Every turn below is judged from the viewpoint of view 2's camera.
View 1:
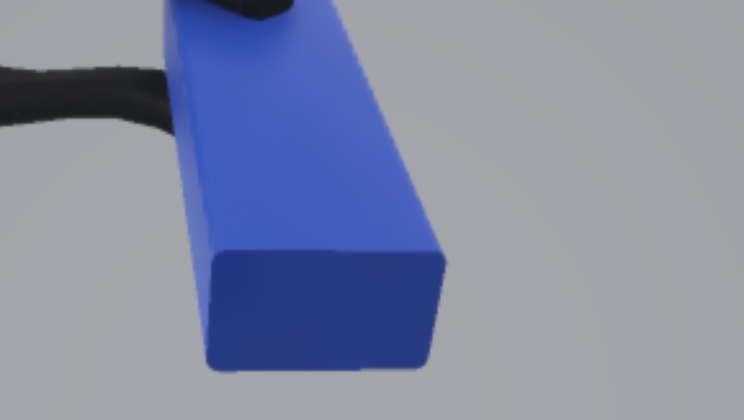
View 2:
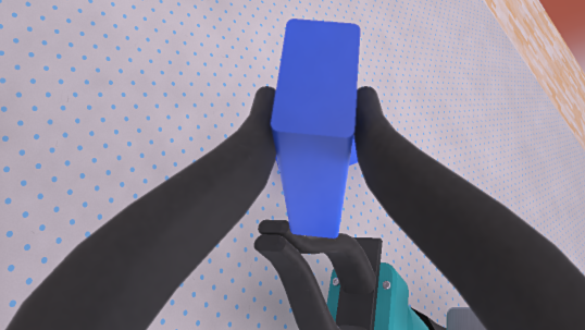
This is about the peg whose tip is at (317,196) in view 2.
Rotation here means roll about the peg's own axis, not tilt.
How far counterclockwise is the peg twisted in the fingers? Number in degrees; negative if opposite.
-6
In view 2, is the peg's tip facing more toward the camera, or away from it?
away
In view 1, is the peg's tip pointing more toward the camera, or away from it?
toward
